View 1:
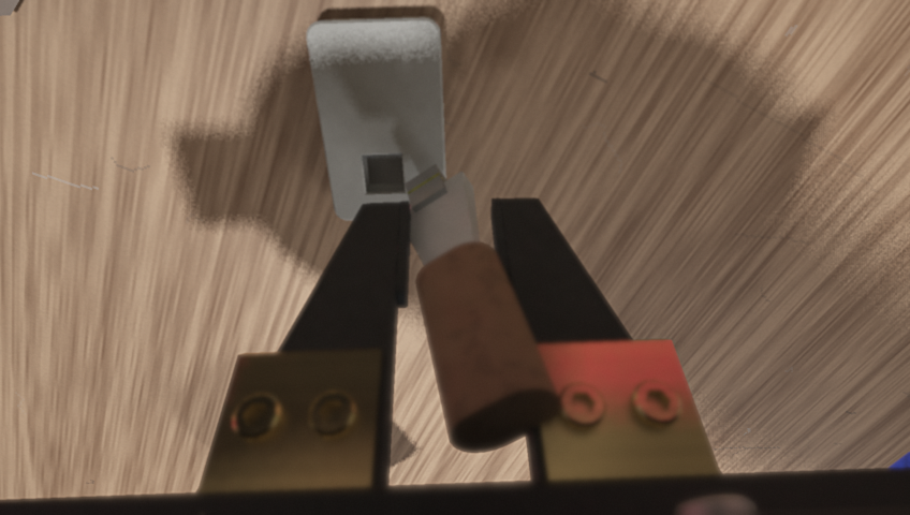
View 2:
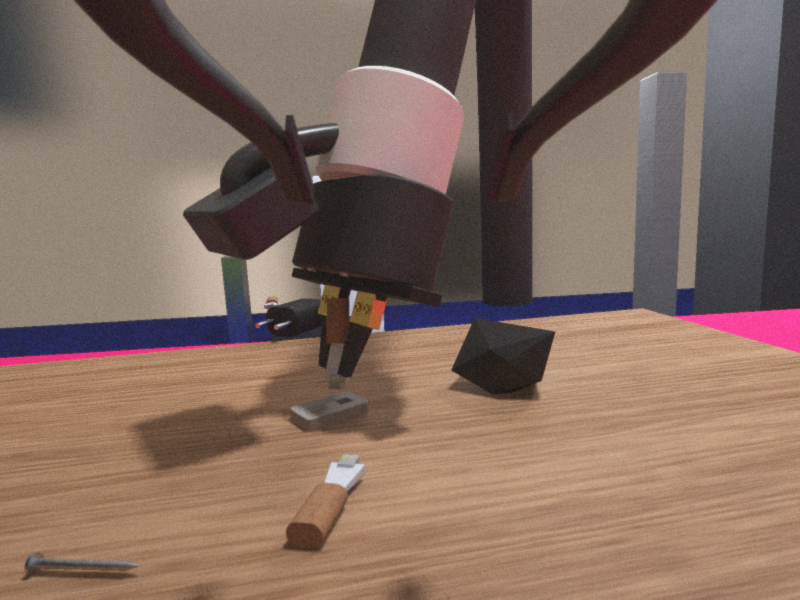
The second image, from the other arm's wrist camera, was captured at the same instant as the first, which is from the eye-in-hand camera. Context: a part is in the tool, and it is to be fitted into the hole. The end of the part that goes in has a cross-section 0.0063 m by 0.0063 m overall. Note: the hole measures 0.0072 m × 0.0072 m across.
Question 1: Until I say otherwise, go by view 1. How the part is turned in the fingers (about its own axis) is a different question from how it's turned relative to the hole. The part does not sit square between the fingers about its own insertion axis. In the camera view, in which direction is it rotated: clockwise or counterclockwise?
Counterclockwise

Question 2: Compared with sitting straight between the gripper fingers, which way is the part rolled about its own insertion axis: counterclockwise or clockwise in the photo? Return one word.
counterclockwise

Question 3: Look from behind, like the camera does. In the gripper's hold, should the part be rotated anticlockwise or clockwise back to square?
It should be rotated clockwise by 29 degrees.

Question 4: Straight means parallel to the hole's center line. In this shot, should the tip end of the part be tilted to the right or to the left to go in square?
It should be tilted to the right.

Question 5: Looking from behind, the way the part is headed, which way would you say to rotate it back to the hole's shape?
Clockwise.

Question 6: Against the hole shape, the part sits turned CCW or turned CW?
CCW

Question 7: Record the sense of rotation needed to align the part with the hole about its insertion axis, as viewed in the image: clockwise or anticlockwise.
clockwise

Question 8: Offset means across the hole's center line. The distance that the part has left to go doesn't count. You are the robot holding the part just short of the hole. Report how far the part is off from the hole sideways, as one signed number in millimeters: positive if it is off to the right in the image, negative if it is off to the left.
+8.4 mm

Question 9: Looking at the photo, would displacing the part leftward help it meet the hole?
Yes

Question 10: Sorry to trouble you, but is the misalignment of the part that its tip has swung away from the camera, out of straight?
No
